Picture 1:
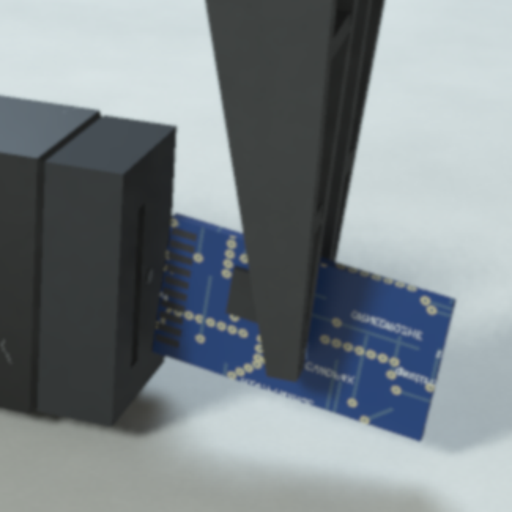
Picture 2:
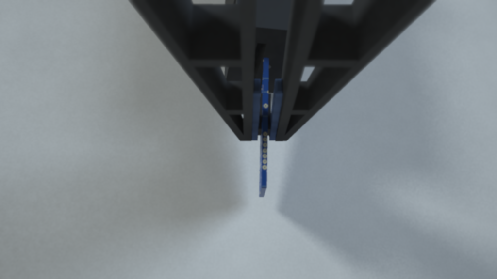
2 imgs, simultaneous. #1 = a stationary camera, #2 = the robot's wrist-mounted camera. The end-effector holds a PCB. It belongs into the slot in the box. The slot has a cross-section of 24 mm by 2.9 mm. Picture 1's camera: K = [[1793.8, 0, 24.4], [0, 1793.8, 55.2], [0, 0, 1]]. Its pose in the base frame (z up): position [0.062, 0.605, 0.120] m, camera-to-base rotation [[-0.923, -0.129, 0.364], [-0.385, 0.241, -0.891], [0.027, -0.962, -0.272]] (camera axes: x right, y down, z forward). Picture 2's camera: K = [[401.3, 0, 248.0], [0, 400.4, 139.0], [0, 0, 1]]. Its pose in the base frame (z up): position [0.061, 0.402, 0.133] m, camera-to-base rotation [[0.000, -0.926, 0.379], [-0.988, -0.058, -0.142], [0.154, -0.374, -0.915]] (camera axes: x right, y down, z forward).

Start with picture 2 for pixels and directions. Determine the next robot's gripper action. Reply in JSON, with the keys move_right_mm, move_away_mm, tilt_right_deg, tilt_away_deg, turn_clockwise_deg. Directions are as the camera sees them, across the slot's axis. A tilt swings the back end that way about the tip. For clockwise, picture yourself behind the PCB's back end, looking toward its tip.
{"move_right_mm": -3.0, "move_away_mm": -0.8, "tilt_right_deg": 2, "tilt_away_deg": -8, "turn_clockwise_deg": 9}

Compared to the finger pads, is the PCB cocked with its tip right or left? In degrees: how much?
Right, 1°
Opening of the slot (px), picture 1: [137, 286]
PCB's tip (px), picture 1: [162, 283]
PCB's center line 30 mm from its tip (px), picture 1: [369, 349]
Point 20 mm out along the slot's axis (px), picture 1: [276, 312]
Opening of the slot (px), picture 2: [255, 64]
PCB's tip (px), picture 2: [264, 72]
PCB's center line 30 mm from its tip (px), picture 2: [263, 162]
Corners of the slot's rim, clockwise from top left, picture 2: [257, 42], [266, 43], [253, 83], [245, 82]
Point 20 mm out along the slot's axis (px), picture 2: [255, 119]
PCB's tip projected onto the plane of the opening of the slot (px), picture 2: [264, 66]
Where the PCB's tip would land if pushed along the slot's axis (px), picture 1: [145, 279]
